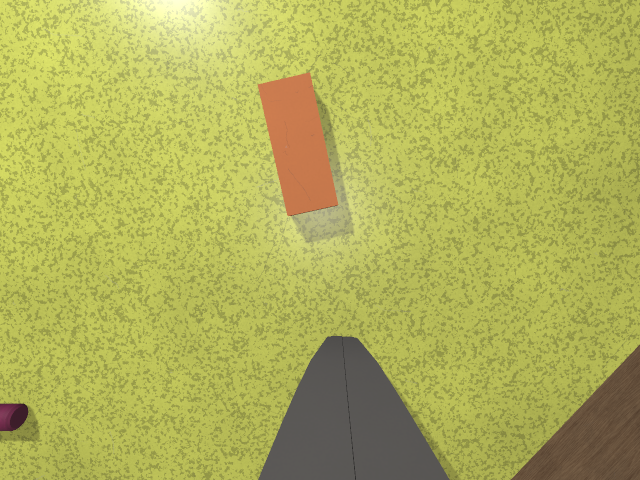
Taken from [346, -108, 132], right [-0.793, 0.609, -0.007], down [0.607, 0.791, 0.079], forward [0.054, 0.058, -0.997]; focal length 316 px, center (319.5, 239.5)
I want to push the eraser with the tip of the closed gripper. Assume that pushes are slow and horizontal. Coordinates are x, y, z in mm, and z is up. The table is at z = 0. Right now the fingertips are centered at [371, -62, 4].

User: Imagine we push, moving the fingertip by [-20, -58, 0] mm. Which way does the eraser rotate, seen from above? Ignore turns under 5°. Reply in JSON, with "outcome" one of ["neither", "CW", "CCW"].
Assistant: {"outcome": "CW"}
